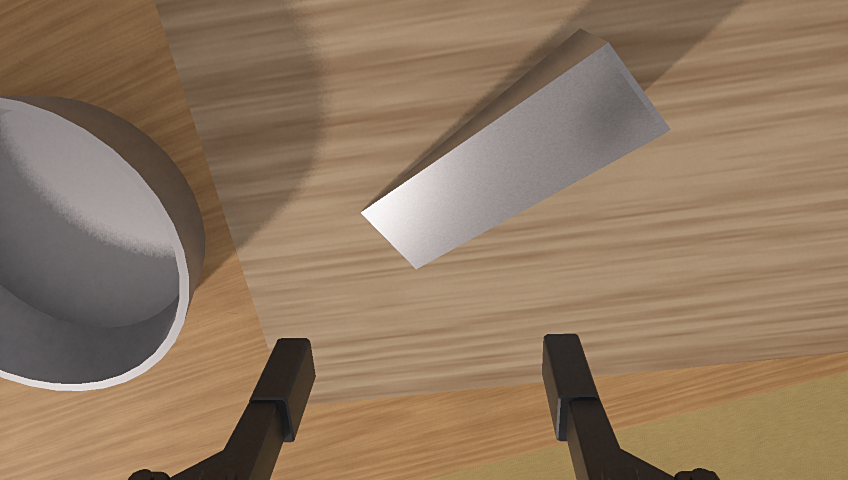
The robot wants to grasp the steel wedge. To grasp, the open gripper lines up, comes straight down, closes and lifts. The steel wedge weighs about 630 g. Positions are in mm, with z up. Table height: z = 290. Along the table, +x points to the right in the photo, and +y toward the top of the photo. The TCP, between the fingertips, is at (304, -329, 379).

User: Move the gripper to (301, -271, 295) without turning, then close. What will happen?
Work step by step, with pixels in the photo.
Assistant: Open fingertips: (339, 91) and (512, 83)
Their height above the table: 5 mm
Way in: a finger hits the steel wedge at (551, 81).
Answer: A finger hits the steel wedge on the way in.

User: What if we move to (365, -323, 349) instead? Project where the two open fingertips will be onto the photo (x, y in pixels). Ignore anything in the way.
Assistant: (522, 290) and (728, 286)

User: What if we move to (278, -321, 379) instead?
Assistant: (216, 332) and (446, 328)

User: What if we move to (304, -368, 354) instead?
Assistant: (338, 407) and (522, 405)

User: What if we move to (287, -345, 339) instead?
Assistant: (293, 327) and (472, 324)

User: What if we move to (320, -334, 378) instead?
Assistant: (369, 374) and (597, 372)

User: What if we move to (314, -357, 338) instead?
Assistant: (369, 356) and (545, 353)

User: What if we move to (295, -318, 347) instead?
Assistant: (303, 269) and (501, 265)

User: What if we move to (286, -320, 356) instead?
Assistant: (266, 291) and (471, 286)
